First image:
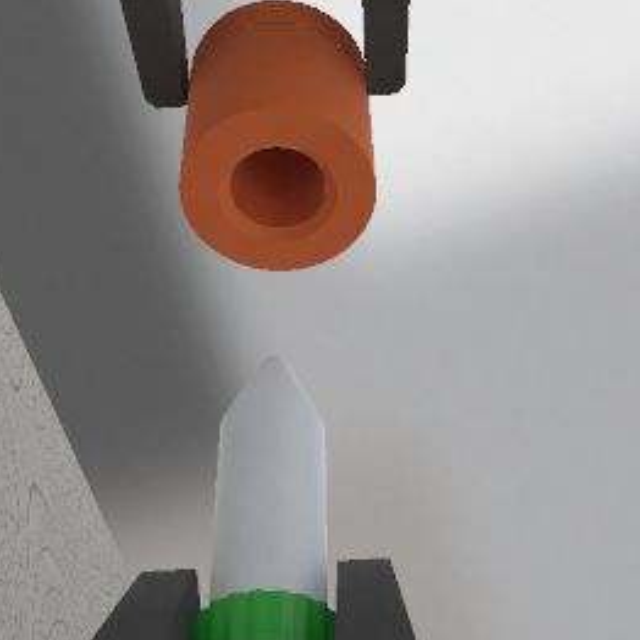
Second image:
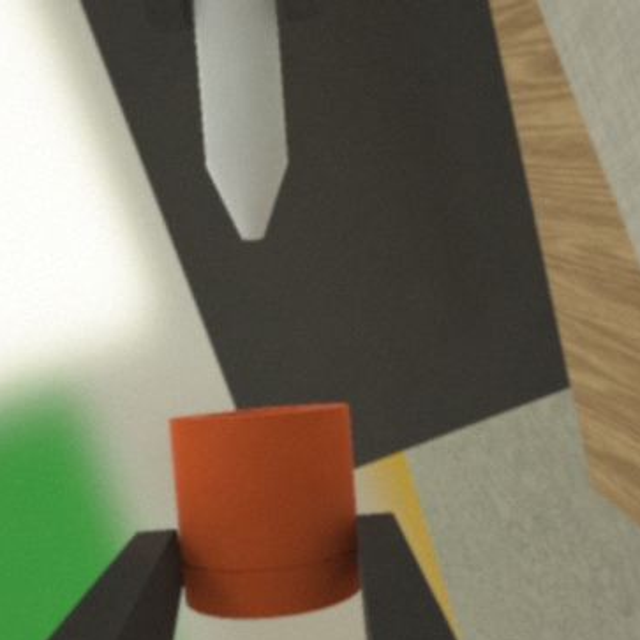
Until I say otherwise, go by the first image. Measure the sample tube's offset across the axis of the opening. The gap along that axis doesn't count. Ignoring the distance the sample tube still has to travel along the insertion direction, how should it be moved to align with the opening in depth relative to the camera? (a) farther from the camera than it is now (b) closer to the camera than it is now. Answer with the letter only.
b

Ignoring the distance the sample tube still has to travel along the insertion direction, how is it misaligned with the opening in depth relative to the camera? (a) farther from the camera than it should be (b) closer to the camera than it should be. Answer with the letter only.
a
